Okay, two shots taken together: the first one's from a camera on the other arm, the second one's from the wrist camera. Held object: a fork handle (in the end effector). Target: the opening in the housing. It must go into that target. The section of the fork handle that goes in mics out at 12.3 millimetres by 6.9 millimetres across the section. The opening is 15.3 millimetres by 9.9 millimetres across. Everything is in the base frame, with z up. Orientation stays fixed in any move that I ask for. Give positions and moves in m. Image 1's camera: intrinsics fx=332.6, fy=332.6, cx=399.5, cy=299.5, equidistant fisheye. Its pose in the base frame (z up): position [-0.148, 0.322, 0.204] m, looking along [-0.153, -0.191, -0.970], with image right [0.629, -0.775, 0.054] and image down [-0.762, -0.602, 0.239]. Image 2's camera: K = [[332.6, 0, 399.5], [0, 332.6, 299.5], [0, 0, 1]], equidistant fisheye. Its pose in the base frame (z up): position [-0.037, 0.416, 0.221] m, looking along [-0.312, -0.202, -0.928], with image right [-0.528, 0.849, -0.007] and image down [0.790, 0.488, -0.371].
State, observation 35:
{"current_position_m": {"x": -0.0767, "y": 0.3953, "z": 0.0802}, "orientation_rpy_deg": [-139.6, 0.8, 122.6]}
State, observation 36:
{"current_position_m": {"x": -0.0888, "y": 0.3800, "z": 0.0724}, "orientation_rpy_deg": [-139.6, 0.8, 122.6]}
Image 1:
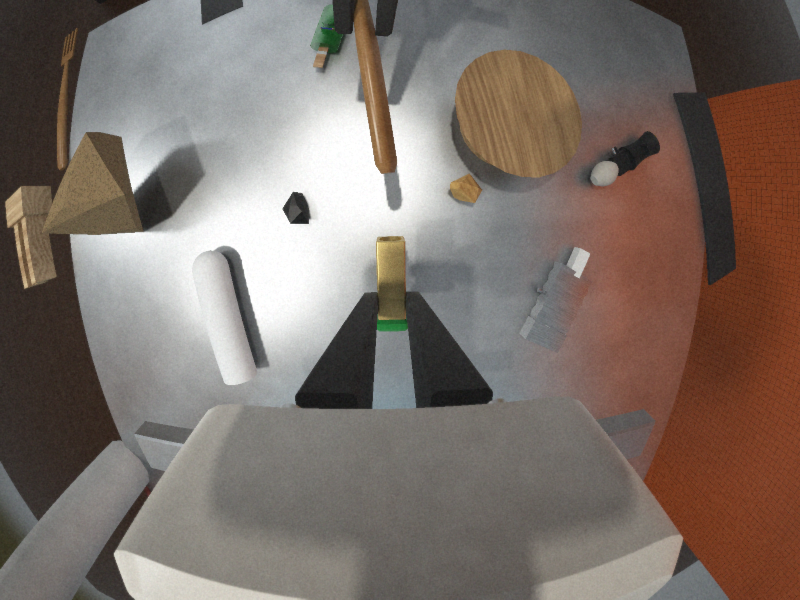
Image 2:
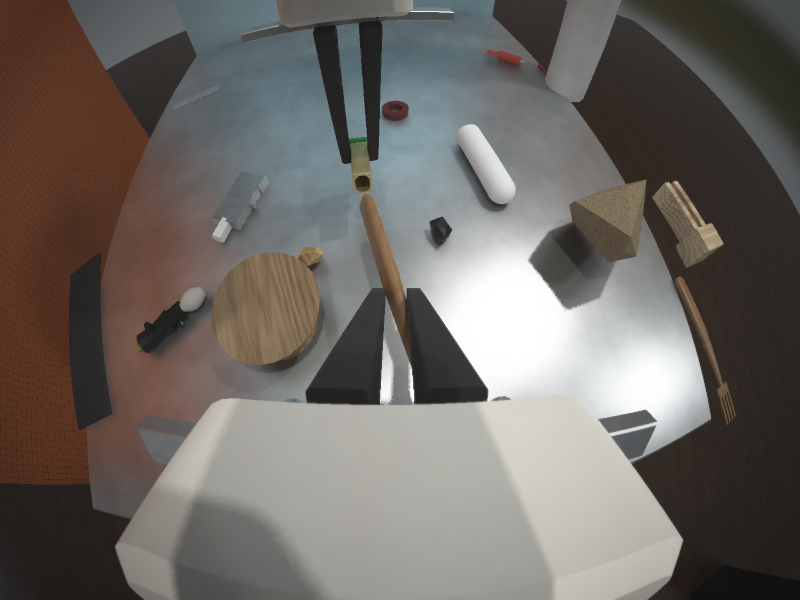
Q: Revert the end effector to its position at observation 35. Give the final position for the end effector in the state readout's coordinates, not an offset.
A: {"x": -0.0767, "y": 0.3953, "z": 0.0802}
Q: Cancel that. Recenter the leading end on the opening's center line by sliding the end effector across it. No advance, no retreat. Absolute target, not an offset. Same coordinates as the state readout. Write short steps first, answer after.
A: Now at {"x": -0.0888, "y": 0.3800, "z": 0.0724}
Move by {"x": 0.0016, "y": 0.0000, "z": -0.0153}
x: -0.0888 + 0.0016 = -0.0872
y: 0.3800 + 0.0000 = 0.3800
z: 0.0724 - 0.0153 = 0.0571
So: {"x": -0.0872, "y": 0.3800, "z": 0.0571}
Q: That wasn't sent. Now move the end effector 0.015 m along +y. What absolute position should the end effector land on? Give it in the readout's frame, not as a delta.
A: {"x": -0.0888, "y": 0.3950, "z": 0.0724}
